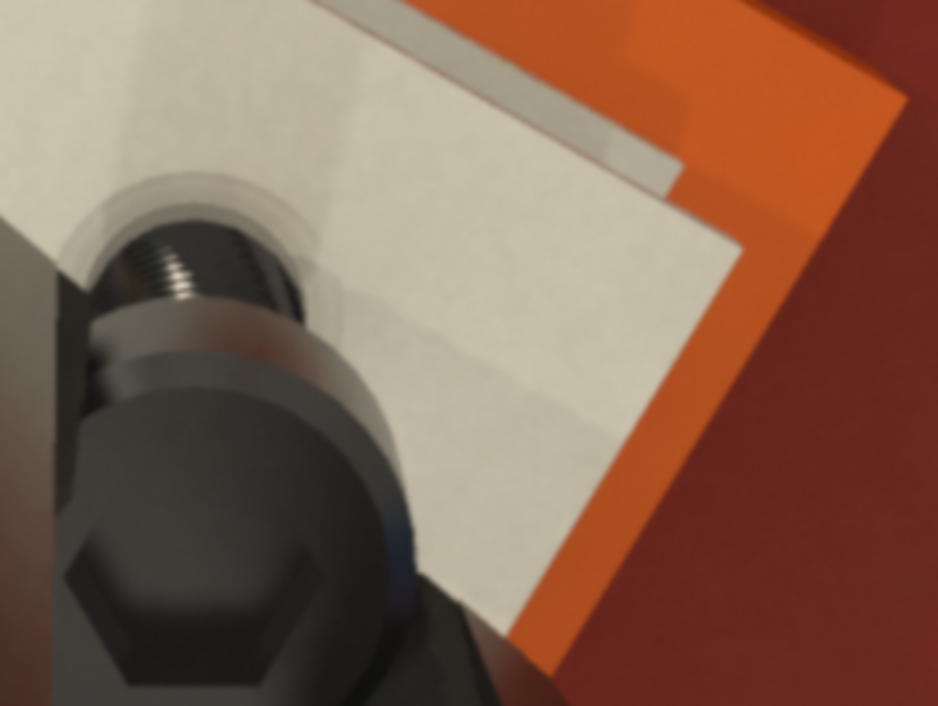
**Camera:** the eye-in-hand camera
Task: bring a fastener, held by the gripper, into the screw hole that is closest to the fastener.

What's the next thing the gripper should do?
It's lined up and straight, so slide it straight in.
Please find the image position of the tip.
x=194, y=323
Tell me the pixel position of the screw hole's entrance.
x=194, y=318
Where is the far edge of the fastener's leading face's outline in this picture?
x=194, y=428
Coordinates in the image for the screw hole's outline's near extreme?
x=193, y=207
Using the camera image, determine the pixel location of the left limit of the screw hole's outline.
x=80, y=318
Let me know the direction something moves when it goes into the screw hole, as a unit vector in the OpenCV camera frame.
[0.00, -0.12, 0.99]
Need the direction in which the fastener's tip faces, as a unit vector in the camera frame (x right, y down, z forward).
[0.00, -0.12, 0.99]
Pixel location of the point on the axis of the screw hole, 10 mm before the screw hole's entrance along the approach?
x=194, y=383
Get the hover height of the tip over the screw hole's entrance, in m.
0.0010
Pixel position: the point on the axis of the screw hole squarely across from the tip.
x=194, y=324
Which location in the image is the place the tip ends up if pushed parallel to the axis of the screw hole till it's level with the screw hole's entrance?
x=194, y=317
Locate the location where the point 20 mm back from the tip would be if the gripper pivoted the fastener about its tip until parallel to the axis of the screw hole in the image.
x=194, y=465
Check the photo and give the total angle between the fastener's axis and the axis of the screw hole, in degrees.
0
